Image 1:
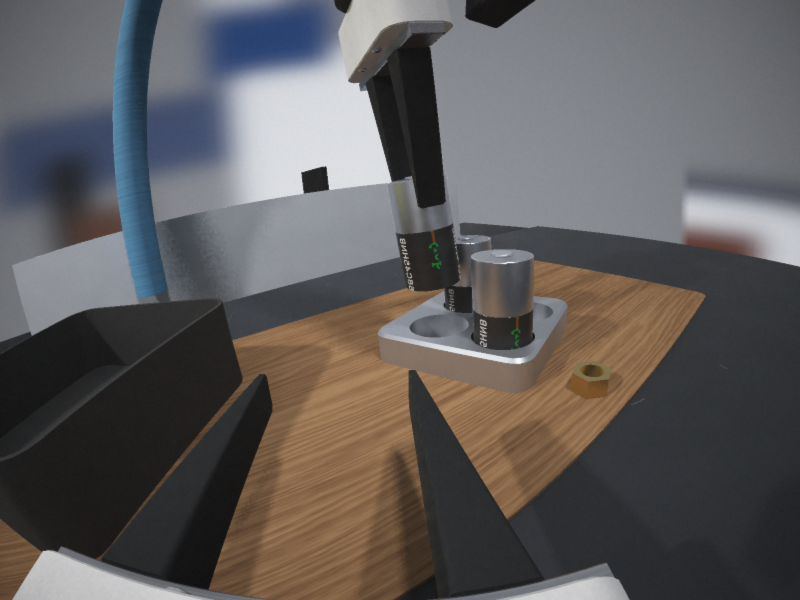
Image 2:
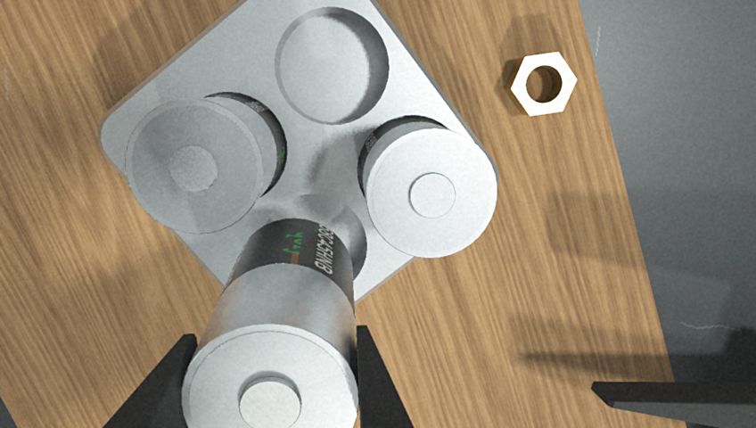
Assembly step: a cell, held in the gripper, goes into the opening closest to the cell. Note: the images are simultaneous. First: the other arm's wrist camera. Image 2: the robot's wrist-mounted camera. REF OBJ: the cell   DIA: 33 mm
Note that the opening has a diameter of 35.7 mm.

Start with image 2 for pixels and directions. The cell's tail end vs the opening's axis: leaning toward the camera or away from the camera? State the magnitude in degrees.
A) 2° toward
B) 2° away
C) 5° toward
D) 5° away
D
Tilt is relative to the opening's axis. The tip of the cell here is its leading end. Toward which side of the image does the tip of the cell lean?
Left
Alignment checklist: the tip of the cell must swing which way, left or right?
right
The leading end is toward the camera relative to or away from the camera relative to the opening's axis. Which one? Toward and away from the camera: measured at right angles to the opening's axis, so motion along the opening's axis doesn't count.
Away
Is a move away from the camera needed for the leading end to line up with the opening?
No
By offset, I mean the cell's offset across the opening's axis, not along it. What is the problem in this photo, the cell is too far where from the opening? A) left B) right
A
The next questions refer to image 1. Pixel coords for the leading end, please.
[433, 281]
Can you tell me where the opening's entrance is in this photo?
[439, 325]
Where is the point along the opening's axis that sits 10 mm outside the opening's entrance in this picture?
[438, 309]
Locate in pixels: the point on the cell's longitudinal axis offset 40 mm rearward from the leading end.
[421, 214]
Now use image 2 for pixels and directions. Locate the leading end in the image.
[295, 272]
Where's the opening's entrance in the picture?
[313, 247]
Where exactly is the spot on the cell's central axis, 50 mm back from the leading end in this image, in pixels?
[277, 370]
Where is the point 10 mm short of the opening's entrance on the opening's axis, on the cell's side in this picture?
[311, 255]
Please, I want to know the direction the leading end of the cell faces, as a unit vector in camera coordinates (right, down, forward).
[-0.06, -0.30, 0.95]
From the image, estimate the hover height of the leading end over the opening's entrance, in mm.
26.4 mm
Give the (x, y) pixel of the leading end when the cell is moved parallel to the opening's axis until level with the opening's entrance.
[301, 247]
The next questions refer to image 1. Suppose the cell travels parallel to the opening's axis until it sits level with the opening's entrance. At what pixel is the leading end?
[436, 323]
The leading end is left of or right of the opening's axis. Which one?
Left
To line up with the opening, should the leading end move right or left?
Right
